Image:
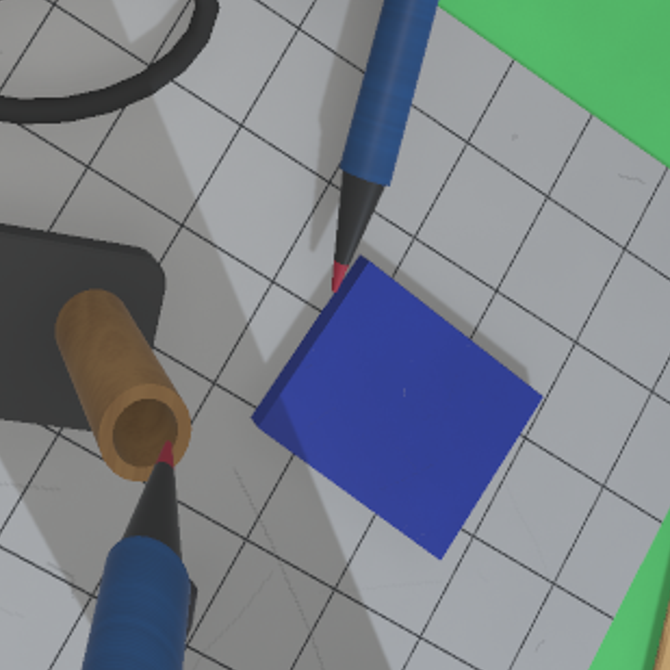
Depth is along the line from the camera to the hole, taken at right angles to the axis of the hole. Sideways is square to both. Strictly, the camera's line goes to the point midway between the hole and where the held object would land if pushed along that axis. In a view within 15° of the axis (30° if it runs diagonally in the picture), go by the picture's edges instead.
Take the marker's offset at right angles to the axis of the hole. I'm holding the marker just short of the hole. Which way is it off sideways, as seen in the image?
Right.
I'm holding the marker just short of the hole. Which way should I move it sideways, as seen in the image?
Left.
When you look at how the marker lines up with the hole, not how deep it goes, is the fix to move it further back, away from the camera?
Yes
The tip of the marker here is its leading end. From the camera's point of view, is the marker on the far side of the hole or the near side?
The near side
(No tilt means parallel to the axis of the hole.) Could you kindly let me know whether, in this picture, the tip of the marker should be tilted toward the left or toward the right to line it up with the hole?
The tip should be tilted toward the left.
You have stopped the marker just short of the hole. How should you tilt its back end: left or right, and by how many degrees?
Right, 24°
